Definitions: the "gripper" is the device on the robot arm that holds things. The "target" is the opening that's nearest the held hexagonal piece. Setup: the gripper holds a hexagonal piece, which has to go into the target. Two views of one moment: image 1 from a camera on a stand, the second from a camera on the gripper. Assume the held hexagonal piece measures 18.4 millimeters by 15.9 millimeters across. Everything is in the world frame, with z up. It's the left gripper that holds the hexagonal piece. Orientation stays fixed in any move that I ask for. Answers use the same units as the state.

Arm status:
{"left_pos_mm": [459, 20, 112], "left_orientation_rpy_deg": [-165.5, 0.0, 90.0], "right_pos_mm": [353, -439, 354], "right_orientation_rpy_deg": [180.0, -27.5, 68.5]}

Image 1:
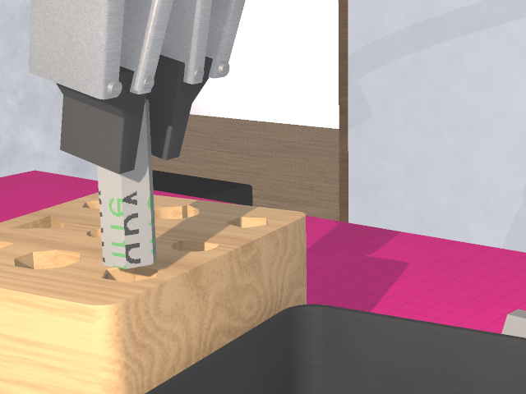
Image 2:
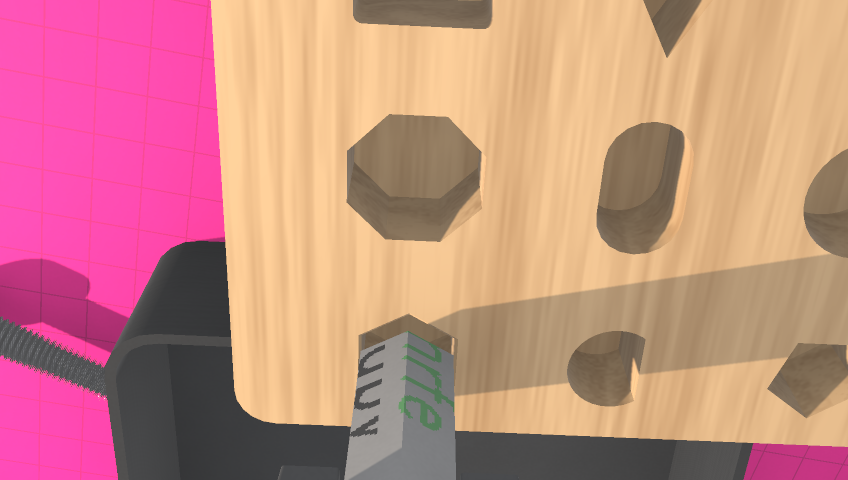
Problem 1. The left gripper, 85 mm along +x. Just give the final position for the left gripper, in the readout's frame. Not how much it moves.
[544, 20, 112]

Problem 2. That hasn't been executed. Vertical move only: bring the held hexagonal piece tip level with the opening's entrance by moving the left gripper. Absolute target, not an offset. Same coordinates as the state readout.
[459, 20, 108]

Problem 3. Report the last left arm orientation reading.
[-165.5, 0.0, 90.0]
